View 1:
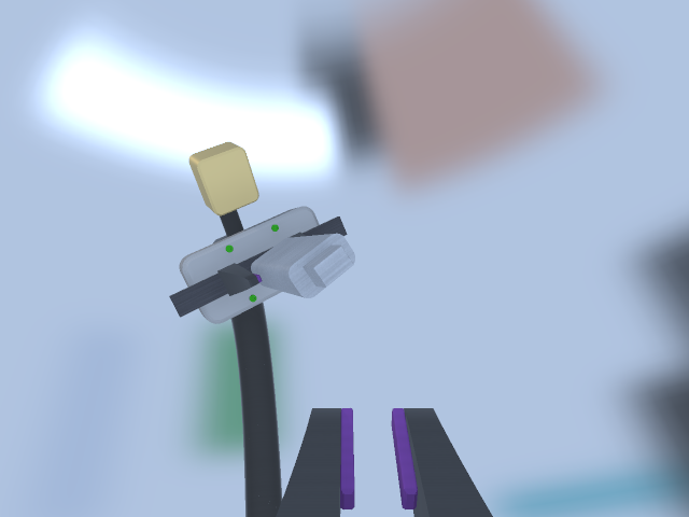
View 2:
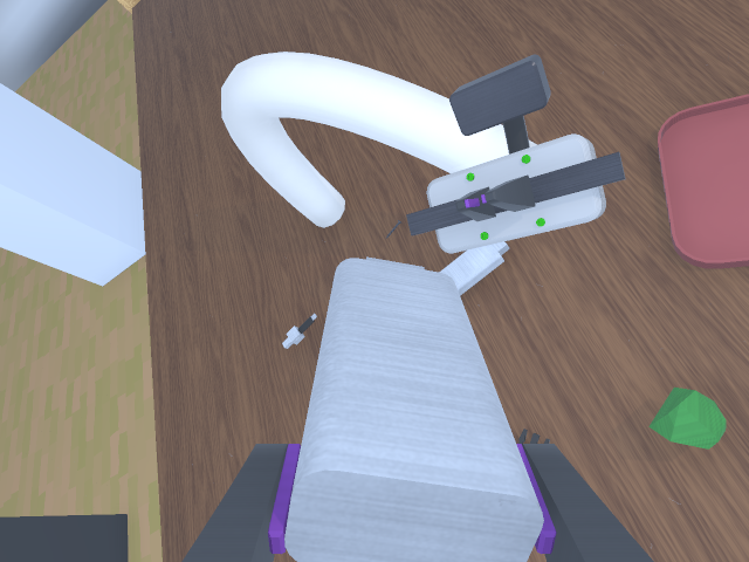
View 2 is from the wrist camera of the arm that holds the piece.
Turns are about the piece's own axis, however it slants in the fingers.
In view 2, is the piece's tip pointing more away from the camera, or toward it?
away
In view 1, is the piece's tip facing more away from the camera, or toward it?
toward
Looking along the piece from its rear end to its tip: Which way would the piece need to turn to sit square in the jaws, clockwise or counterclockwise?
counterclockwise
